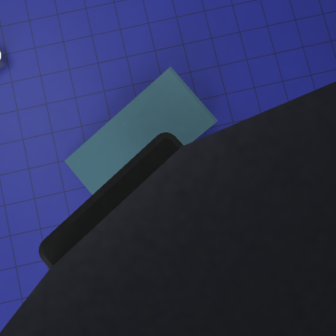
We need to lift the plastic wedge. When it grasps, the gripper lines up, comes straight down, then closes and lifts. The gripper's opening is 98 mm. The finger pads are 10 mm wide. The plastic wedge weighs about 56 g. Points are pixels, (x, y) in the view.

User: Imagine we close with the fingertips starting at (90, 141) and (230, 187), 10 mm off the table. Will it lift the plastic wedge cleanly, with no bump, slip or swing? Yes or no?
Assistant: No
